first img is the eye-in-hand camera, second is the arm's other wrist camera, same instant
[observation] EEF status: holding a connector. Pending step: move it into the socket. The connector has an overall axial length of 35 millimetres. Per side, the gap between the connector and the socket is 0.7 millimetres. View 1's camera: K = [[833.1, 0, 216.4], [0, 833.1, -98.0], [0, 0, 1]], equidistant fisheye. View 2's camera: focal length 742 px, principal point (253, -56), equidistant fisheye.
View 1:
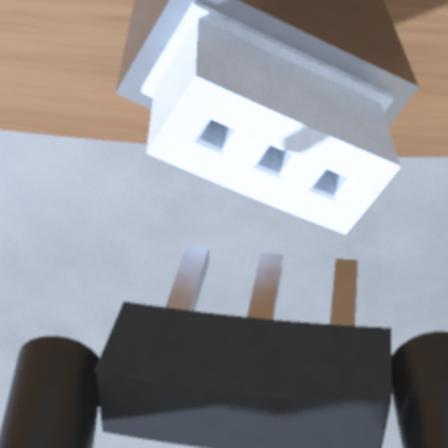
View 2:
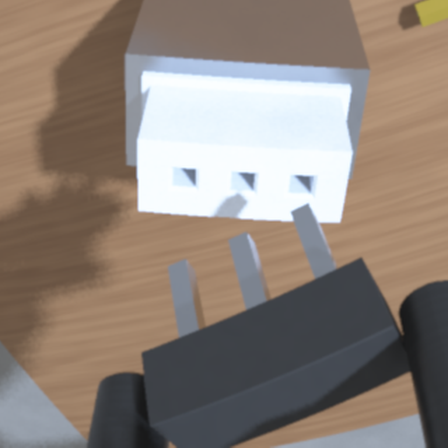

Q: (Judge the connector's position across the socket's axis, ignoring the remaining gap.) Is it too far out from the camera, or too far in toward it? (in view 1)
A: Too far out from the camera, 3.5 mm.

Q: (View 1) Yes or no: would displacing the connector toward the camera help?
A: Yes

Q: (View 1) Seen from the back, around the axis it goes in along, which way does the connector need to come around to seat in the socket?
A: Clockwise

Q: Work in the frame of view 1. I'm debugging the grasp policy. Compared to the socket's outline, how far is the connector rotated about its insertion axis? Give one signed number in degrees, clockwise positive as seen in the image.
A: -29°

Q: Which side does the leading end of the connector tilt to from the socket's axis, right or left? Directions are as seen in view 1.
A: Right

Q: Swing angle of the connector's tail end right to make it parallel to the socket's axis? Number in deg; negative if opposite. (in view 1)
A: 9

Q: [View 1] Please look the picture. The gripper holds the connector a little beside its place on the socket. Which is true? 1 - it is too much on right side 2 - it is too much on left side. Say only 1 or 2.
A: 2

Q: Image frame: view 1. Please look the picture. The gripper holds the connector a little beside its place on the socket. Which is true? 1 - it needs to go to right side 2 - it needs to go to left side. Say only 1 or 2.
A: 1

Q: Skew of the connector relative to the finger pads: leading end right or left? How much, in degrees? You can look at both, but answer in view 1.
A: Right, 10°

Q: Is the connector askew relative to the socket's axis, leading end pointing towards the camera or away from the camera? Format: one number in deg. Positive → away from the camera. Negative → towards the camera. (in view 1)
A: 7
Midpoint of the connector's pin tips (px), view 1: (271, 262)
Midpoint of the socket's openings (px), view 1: (275, 161)
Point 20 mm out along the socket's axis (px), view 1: (282, 235)
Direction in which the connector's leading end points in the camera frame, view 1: [0.17, -0.23, 0.96]
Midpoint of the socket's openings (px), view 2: (242, 183)
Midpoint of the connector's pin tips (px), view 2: (241, 241)
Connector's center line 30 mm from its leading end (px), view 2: (278, 373)
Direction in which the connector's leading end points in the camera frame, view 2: [-0.19, -0.34, 0.92]
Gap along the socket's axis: 22.5 mm
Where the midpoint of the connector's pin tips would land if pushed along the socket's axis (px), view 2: (243, 167)
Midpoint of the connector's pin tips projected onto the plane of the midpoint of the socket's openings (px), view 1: (264, 177)

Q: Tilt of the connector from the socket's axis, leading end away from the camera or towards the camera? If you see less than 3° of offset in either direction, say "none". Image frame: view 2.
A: none
